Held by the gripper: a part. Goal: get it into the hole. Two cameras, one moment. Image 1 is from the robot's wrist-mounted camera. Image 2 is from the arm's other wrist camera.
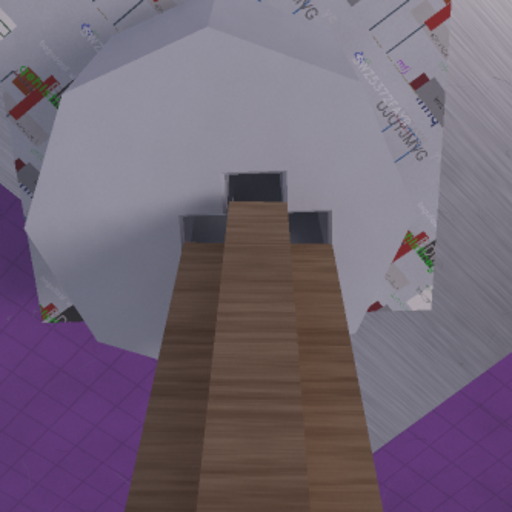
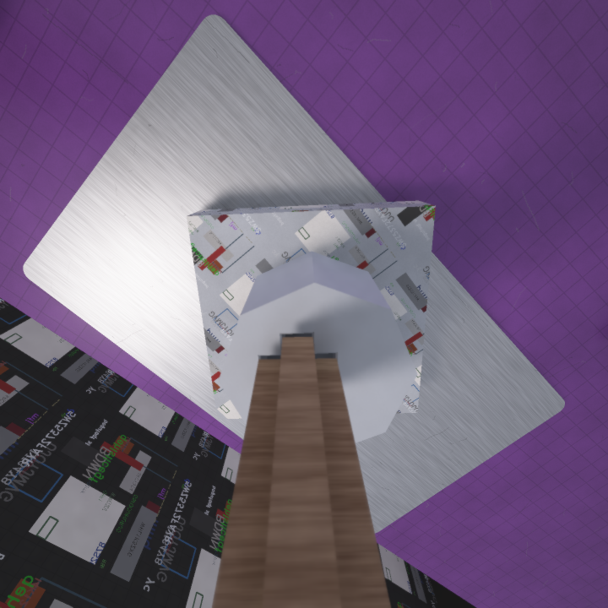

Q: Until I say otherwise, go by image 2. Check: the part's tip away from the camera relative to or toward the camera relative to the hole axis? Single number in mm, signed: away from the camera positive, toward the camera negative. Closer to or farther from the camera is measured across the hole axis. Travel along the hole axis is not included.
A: -3.2
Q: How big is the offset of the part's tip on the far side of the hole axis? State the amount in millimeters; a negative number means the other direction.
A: -3.2
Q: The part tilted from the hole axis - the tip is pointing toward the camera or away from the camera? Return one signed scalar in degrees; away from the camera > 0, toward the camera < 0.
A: 0
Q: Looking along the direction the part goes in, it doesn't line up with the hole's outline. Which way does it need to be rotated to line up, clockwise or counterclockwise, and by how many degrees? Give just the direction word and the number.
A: counterclockwise 2
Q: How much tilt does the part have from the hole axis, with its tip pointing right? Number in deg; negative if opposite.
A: -1
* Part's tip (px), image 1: [257, 267]
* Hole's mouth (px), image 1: [256, 240]
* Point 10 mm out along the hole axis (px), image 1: [256, 259]
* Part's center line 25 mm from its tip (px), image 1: [256, 325]
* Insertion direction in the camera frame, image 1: [0.00, -0.36, 0.93]
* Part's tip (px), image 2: [297, 371]
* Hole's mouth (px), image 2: [298, 368]
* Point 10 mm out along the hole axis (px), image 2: [298, 378]
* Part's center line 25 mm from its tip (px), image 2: [298, 402]
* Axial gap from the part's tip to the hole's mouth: 8.8 mm
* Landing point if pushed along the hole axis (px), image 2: [298, 362]
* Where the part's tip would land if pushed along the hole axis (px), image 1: [257, 251]
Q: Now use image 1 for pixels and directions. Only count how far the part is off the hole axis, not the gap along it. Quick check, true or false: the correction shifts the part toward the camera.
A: True
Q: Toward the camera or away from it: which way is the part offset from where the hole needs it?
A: Away
